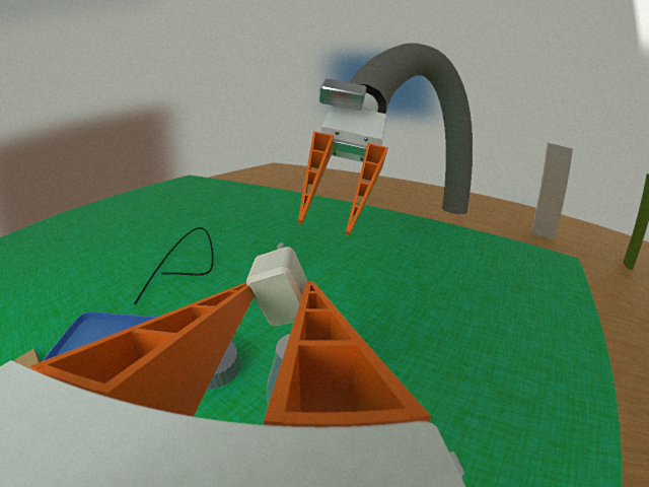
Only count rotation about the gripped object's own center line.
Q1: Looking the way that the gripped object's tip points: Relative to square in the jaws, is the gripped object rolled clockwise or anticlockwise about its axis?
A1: anticlockwise
